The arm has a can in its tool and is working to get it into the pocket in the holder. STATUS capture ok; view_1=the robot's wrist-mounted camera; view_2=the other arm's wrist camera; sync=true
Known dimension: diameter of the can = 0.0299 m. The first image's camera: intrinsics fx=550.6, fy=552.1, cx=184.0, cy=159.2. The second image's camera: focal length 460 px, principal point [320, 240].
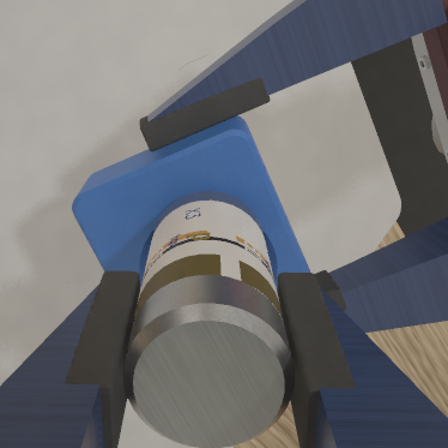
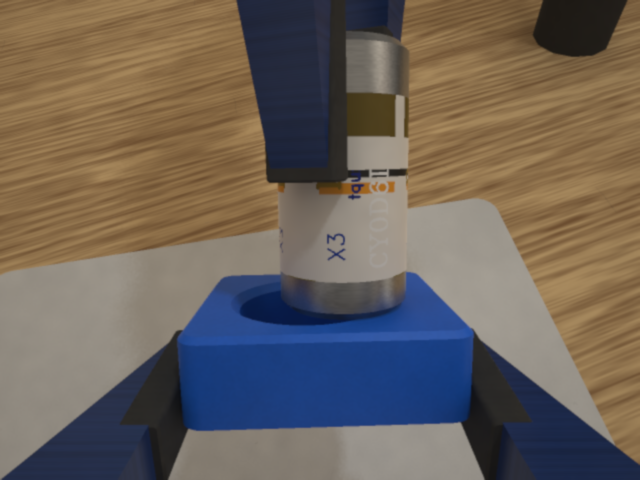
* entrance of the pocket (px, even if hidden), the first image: [208, 270]
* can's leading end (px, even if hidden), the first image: [208, 240]
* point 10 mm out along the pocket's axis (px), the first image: [208, 288]
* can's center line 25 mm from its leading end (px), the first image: [208, 287]
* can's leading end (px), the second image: [343, 301]
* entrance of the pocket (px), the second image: [308, 298]
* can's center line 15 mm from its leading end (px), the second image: [342, 241]
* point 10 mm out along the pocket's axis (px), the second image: [307, 259]
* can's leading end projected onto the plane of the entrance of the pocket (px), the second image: [343, 302]
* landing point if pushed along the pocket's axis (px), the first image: [208, 240]
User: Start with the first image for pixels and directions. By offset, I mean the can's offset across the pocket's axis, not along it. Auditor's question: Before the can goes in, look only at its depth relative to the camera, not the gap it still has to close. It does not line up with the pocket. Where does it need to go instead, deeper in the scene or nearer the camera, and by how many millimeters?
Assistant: Deeper in the scene, 9.2 mm
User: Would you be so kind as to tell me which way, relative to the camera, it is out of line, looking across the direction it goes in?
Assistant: Toward the camera
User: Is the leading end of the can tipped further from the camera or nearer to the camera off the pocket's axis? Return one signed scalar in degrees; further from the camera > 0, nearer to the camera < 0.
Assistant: 0.0
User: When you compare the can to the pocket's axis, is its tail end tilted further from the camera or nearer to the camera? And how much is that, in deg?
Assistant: 0.0°
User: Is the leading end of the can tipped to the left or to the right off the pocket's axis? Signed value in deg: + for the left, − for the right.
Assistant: 0.0
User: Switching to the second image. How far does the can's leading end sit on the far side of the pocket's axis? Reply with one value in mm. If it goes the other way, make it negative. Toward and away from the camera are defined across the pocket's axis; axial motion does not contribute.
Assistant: -3.4
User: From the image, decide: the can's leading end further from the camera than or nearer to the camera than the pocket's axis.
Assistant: nearer
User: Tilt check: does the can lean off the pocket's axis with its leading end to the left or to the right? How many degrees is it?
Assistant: 0.0°
